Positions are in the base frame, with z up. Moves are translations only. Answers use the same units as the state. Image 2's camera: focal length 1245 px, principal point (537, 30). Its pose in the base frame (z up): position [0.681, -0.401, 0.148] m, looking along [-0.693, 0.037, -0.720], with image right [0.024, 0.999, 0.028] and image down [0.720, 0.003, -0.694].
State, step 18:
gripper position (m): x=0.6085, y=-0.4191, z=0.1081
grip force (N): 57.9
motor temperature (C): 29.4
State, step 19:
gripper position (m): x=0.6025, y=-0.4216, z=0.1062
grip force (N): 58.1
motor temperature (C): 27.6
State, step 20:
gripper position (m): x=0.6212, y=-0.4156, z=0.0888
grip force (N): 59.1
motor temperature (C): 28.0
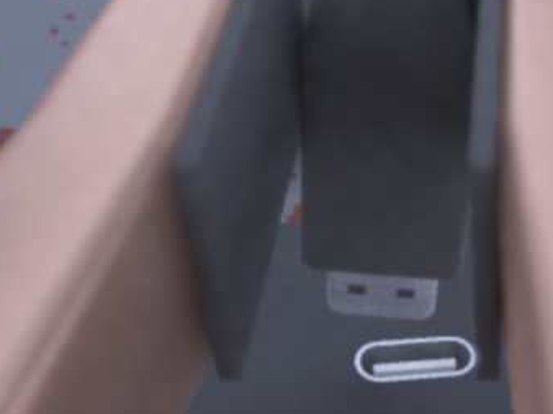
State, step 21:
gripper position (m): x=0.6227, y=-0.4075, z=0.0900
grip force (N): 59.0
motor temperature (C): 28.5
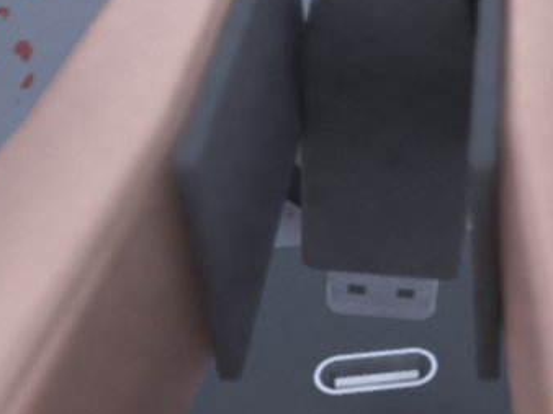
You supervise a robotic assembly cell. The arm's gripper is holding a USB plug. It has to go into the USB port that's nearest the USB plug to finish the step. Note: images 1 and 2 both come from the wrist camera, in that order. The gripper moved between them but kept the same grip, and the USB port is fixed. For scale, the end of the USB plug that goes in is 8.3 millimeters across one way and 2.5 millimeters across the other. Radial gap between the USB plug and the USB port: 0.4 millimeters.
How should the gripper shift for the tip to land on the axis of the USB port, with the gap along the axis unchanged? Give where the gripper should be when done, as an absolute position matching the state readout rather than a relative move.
x=0.6228, y=-0.4084, z=0.0900
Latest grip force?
59.0 N
